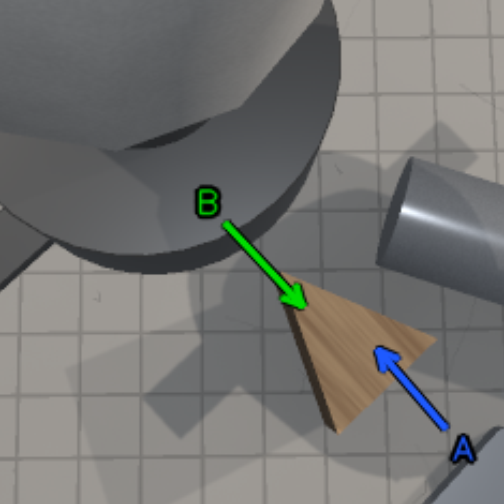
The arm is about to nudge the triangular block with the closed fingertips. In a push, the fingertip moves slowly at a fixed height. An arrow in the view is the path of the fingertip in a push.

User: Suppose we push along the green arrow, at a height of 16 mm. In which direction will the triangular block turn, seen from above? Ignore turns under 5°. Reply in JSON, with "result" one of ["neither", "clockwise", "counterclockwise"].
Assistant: {"result": "neither"}
